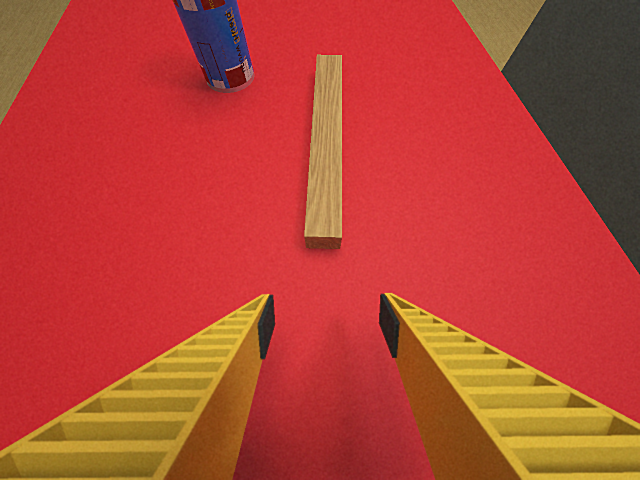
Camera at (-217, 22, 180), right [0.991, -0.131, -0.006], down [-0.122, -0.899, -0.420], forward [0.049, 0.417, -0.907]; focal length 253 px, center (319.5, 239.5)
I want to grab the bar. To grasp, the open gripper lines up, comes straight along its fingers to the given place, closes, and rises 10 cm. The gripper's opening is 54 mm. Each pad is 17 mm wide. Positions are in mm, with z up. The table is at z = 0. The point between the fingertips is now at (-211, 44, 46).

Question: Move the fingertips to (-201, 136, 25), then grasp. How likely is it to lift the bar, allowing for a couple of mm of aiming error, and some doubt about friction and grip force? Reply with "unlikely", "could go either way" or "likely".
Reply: likely
